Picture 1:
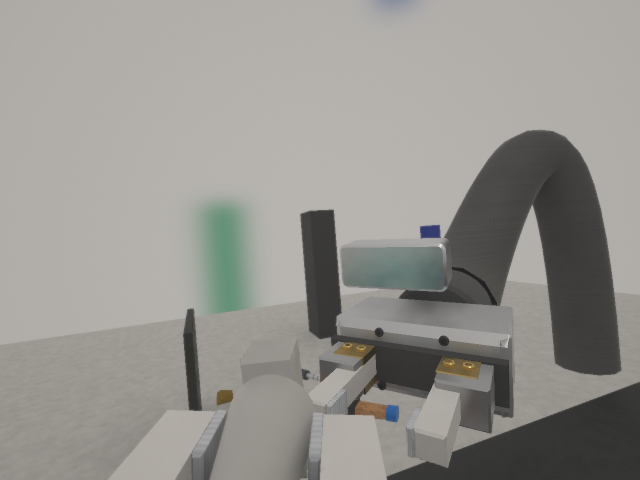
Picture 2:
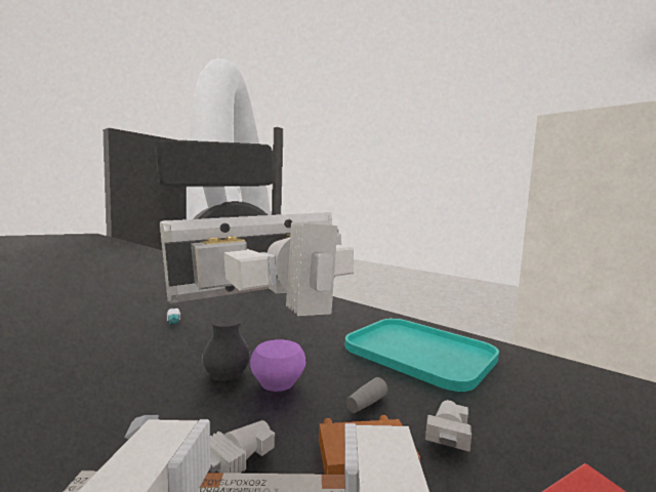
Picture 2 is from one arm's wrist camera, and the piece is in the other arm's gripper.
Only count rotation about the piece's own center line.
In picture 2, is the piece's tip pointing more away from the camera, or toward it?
Toward
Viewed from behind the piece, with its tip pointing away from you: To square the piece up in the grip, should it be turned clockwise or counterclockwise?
Clockwise
